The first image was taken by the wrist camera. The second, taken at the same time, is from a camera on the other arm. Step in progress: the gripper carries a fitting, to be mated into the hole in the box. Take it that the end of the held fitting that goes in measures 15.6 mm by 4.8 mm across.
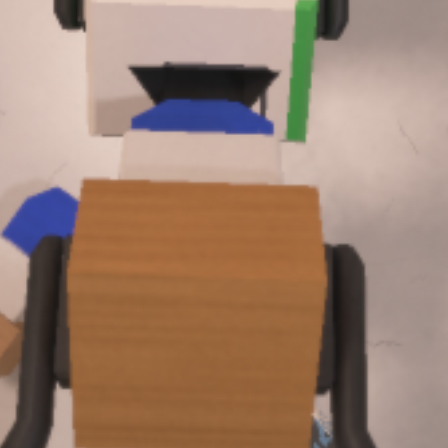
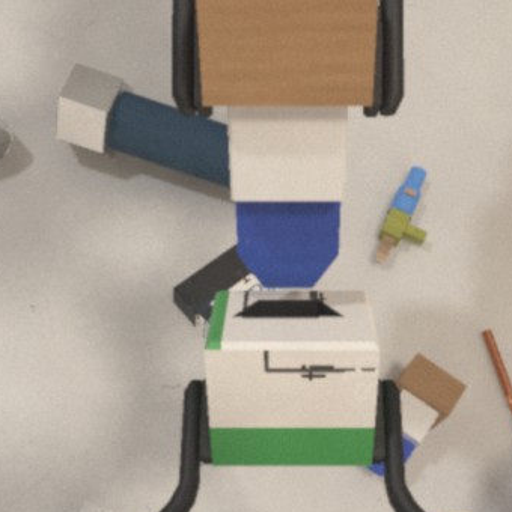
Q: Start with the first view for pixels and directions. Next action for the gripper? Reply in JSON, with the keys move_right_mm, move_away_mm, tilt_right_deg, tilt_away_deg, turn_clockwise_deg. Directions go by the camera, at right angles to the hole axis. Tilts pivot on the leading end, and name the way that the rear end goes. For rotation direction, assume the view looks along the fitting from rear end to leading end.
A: {"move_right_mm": 0.0, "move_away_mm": 0.0, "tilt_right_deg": 0, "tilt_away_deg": 0, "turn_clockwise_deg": 0}
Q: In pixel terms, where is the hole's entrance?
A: (203, 91)
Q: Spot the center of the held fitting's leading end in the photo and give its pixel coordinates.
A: (203, 109)
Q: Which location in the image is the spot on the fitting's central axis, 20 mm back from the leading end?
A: (199, 209)
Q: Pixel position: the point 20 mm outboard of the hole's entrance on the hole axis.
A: (200, 187)
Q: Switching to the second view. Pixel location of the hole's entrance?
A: (288, 308)
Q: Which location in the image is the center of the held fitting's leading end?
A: (288, 285)
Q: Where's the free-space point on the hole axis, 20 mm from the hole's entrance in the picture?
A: (288, 188)
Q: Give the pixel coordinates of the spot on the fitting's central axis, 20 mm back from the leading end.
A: (288, 161)
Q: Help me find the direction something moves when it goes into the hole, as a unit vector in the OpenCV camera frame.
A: [0.00, 0.85, 0.52]
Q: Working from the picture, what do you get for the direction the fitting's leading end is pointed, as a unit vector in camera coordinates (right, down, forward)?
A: [0.00, 0.85, 0.52]
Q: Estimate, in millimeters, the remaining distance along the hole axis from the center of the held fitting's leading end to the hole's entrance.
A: 4.1 mm
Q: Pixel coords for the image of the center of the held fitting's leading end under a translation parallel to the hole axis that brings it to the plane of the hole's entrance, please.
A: (288, 308)
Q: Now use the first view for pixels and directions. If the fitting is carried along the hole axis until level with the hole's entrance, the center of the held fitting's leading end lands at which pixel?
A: (203, 91)
